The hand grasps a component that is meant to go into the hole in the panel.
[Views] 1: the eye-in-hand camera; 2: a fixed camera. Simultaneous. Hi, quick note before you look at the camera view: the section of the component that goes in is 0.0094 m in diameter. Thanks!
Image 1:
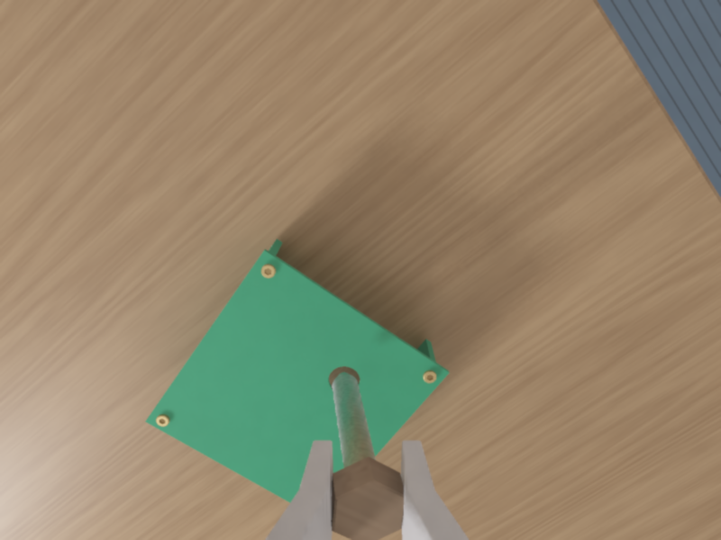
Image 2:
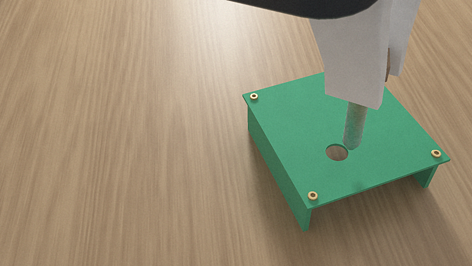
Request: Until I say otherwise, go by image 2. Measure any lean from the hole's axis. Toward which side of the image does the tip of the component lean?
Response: Right
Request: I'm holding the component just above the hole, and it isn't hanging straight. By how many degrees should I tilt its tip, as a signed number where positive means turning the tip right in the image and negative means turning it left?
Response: -2.3°
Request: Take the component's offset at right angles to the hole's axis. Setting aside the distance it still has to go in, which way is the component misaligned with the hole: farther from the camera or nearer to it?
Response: Nearer
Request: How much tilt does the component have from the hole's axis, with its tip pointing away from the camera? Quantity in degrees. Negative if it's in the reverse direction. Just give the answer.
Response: 7.7
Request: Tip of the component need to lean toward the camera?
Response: Yes
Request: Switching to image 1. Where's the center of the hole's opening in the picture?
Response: x=344, y=380
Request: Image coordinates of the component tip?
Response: x=343, y=377
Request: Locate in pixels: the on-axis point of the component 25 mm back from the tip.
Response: x=351, y=417
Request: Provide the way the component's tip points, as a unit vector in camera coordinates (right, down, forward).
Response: [-0.14, -0.33, 0.93]
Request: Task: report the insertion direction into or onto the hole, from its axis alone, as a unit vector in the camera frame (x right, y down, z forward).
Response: [0.00, -0.33, 0.94]
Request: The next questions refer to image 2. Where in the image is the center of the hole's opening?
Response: x=336, y=152
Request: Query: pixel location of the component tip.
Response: x=350, y=146
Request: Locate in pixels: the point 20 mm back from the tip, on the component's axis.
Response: x=354, y=124
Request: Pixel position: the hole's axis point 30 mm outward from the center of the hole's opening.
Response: x=345, y=113
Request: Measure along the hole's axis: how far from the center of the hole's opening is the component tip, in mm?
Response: 8.8 mm
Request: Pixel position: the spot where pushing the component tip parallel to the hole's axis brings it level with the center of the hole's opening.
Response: x=347, y=157
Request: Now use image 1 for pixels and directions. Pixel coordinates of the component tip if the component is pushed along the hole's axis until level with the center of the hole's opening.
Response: x=344, y=365
